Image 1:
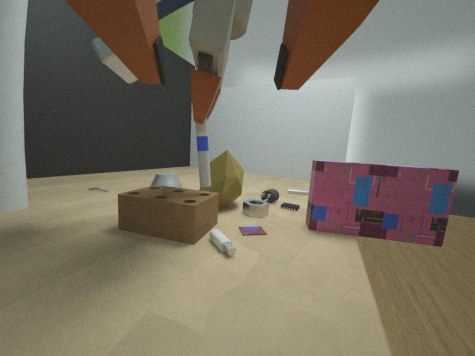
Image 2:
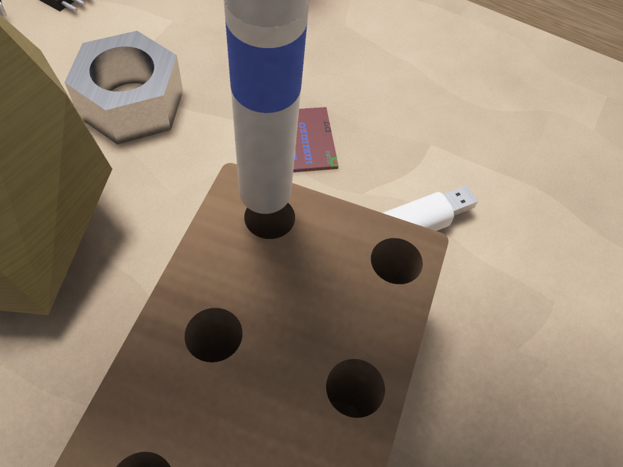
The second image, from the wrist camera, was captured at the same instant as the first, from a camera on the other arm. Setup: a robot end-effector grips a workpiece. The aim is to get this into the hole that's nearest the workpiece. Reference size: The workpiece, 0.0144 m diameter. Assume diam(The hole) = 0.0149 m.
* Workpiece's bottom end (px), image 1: (205, 186)
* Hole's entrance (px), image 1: (204, 194)
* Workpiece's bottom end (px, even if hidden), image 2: (265, 192)
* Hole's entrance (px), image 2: (269, 217)
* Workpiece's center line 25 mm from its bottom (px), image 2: (265, 141)
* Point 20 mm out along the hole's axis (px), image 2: (269, 176)
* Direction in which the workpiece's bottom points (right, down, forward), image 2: [-0.08, 0.41, 0.91]
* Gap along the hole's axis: 1.1 cm
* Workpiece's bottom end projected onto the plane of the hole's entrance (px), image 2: (265, 213)
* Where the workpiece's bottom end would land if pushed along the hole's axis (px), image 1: (205, 194)
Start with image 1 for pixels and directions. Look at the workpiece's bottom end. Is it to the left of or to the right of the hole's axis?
Right
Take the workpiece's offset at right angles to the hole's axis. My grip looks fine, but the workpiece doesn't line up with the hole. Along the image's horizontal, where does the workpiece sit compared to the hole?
To the right of it.
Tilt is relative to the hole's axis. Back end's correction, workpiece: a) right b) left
a
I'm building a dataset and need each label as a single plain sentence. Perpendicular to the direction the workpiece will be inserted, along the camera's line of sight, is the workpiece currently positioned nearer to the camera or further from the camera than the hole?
It is positioned further from the camera.
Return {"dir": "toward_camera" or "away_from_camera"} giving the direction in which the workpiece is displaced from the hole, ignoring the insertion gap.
{"dir": "away_from_camera"}
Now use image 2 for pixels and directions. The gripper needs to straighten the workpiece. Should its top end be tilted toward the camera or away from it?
away
